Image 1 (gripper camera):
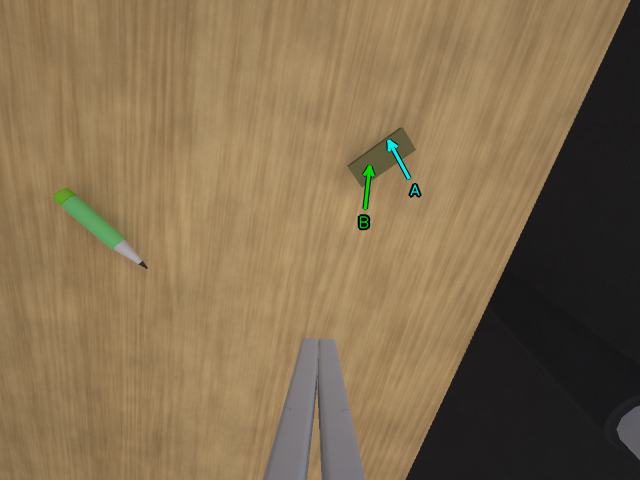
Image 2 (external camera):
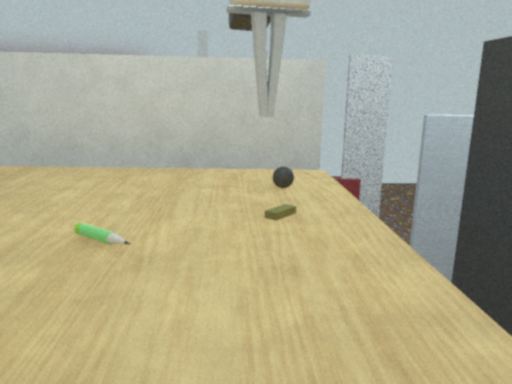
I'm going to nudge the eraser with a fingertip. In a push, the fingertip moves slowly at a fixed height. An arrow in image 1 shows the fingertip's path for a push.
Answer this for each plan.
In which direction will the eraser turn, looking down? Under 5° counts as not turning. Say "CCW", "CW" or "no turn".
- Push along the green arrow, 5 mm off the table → CW
